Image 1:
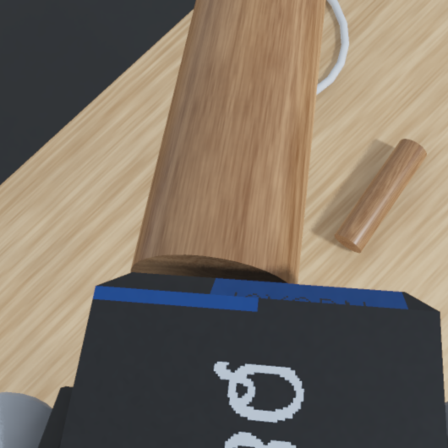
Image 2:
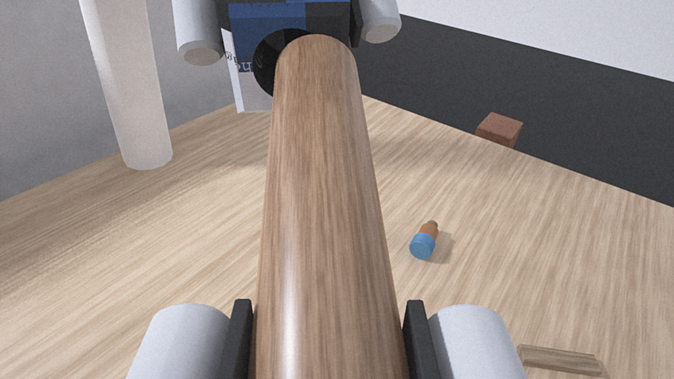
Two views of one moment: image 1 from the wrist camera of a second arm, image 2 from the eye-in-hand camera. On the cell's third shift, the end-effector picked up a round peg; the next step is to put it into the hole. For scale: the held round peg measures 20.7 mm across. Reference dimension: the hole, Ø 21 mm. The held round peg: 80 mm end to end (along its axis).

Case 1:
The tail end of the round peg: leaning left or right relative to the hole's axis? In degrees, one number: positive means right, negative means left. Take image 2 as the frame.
-2
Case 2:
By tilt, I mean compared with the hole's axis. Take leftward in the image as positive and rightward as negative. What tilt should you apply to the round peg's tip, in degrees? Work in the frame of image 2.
2°
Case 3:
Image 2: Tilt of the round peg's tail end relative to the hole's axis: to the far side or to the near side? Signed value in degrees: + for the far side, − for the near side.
1
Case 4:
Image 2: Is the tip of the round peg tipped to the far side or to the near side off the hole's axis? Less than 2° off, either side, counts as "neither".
neither
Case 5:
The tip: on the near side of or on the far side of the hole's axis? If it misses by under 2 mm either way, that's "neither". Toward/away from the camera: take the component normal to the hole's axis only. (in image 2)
neither
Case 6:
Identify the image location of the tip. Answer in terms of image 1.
[213, 288]
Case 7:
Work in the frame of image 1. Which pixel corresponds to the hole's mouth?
[258, 315]
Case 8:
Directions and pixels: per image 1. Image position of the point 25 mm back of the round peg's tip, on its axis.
[241, 124]
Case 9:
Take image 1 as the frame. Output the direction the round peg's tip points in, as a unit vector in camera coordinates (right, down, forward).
[-0.13, 0.91, -0.40]
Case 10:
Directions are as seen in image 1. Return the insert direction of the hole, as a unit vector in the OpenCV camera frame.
[-0.09, 0.92, -0.38]
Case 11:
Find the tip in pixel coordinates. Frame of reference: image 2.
[316, 73]
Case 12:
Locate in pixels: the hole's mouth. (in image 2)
[293, 67]
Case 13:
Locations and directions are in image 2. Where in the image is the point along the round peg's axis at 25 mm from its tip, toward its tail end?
[319, 136]
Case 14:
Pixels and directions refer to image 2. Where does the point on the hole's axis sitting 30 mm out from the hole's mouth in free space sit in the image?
[295, 141]
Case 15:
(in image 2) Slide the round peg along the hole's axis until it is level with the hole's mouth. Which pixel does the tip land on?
[315, 67]
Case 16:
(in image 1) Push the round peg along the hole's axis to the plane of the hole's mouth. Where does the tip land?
[210, 311]
